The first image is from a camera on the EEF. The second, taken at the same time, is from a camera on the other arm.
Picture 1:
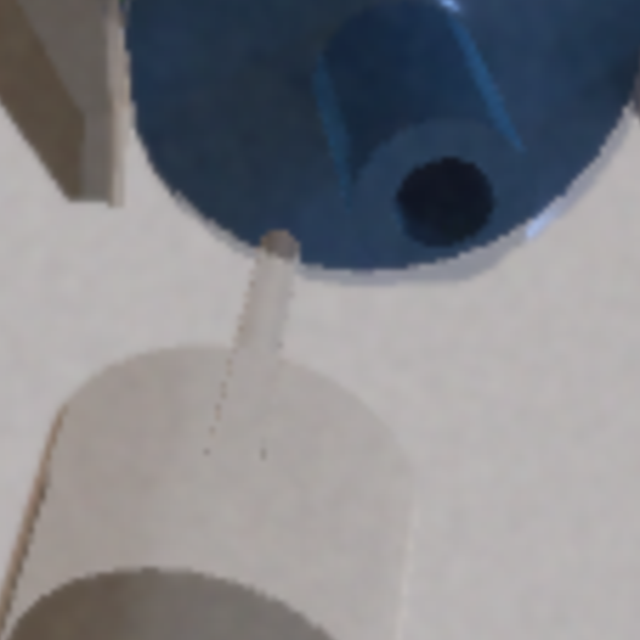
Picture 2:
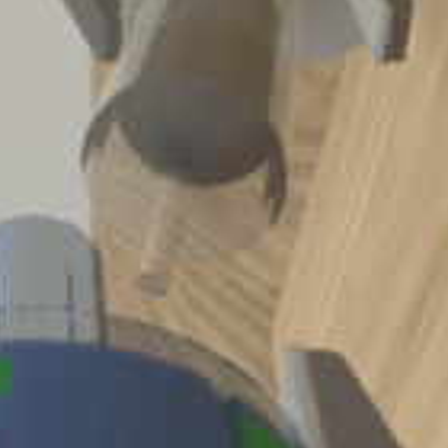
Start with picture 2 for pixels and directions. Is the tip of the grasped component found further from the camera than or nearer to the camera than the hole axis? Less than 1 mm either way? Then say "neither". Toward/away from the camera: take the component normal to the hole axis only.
Further

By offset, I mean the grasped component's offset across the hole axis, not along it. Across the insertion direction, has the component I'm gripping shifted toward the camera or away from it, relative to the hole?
It has shifted away from the camera.

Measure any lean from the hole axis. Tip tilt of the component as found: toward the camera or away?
As found, the tip is tilted 12.8° toward the camera.

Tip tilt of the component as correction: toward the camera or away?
As correction, the tip should be tilted 12.8° away from the camera.
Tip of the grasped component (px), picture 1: (280, 246)
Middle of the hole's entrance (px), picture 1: (444, 203)
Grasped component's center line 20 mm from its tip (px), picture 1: (238, 440)
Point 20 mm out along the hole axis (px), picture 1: (497, 344)
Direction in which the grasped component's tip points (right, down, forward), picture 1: [0.20, -0.61, 0.77]
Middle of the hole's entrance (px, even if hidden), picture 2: (33, 269)
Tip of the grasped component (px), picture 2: (153, 284)
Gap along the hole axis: 1.1 mm
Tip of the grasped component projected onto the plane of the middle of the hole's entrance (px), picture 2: (154, 293)
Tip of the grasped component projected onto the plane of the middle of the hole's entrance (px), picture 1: (278, 239)

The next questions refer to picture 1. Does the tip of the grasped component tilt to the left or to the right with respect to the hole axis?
Right

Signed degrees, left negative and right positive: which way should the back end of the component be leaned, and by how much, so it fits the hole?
+15.9°
